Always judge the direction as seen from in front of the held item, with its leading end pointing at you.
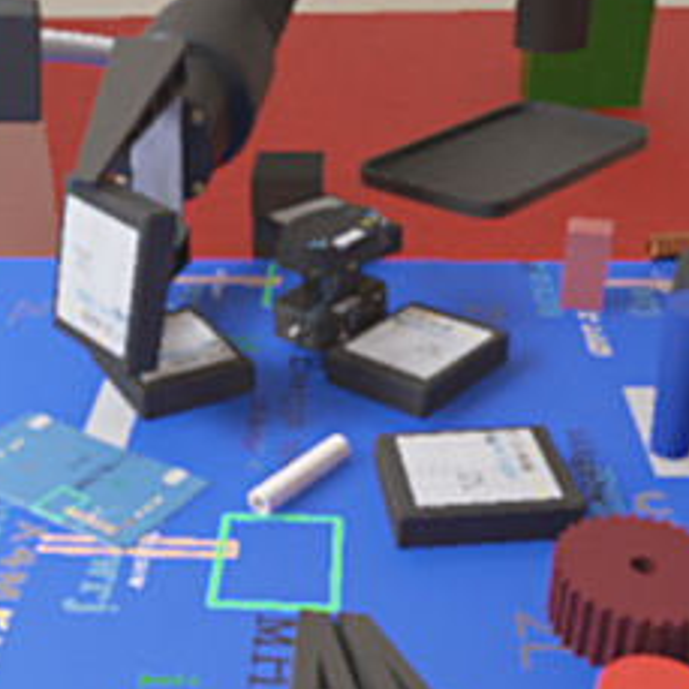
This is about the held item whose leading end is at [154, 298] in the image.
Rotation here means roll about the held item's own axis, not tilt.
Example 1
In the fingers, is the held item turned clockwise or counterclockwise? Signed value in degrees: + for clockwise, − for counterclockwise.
12
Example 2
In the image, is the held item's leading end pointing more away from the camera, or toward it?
Toward
